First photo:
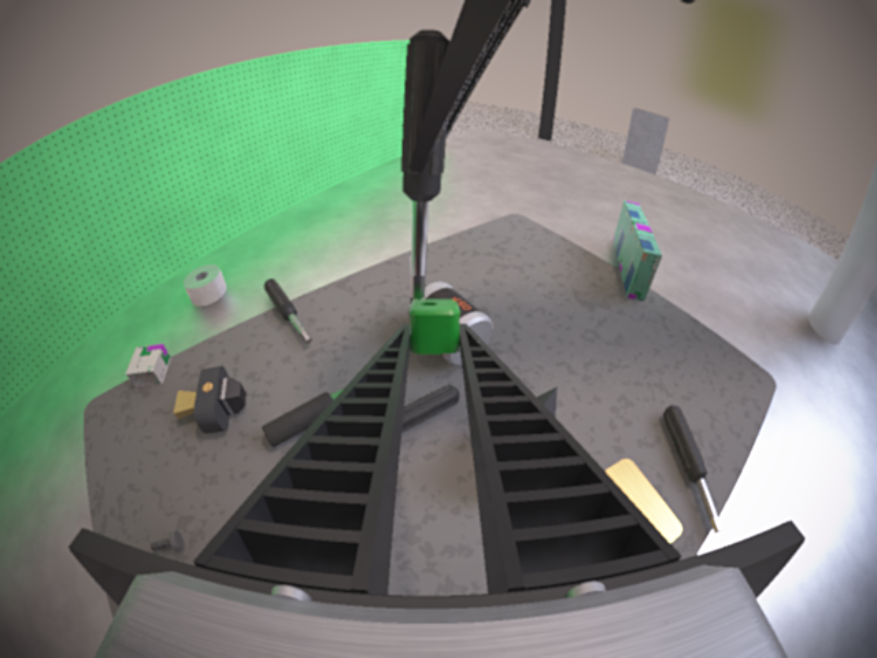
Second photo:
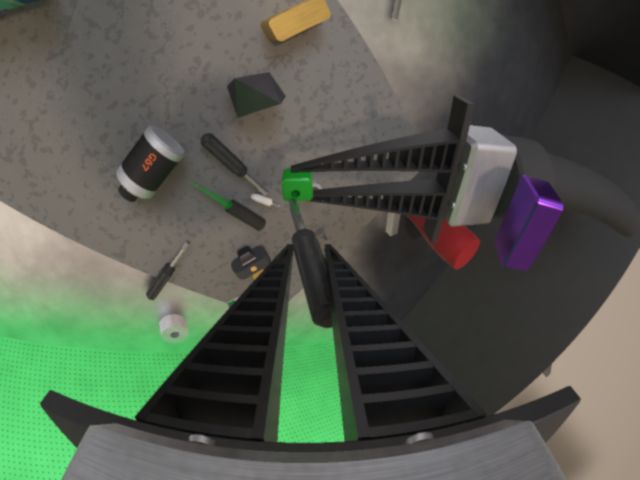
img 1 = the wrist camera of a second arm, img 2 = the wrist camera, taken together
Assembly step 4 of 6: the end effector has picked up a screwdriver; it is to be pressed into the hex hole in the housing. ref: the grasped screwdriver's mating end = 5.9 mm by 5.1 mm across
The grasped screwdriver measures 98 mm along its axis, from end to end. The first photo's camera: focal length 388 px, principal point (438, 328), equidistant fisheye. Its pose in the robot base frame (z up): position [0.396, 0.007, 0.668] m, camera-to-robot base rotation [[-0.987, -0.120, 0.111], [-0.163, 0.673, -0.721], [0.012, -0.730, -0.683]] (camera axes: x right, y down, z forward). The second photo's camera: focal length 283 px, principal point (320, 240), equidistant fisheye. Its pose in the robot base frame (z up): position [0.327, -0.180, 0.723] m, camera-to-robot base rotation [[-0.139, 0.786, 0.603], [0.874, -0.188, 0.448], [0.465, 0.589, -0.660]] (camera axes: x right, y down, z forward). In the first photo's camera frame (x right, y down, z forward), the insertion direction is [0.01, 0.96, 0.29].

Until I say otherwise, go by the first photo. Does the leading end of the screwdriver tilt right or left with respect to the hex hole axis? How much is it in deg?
Left, 3.0°
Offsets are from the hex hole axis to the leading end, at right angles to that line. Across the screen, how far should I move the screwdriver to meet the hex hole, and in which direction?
4.5 mm to the right
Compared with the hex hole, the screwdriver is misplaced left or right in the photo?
Left
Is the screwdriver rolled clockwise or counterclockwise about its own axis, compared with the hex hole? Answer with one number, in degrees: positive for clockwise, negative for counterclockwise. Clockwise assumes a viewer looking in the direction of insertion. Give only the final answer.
+2.2
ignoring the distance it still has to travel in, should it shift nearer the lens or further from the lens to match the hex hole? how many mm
nearer the lens, 2.6 mm
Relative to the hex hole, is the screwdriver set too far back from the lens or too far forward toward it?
Too far back from the lens, 2.6 mm.
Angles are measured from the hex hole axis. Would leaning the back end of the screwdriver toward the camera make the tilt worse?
Yes
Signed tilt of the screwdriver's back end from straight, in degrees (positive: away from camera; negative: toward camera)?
-12.0°
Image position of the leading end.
(417, 297)
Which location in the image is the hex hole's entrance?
(429, 304)
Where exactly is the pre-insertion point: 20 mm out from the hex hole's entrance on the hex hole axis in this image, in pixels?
(428, 251)
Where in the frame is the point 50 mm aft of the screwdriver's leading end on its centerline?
(422, 166)
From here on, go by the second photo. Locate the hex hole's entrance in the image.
(295, 193)
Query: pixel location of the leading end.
(292, 201)
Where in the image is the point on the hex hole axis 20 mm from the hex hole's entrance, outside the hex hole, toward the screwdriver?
(294, 211)
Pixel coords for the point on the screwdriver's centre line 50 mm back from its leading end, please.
(306, 249)
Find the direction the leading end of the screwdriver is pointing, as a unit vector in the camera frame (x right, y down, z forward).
[-0.23, -0.61, 0.75]
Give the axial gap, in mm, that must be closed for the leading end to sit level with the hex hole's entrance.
2.1 mm
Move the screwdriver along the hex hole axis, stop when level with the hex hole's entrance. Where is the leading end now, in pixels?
(292, 199)
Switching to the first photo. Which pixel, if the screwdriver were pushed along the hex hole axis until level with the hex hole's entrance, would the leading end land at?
(417, 302)
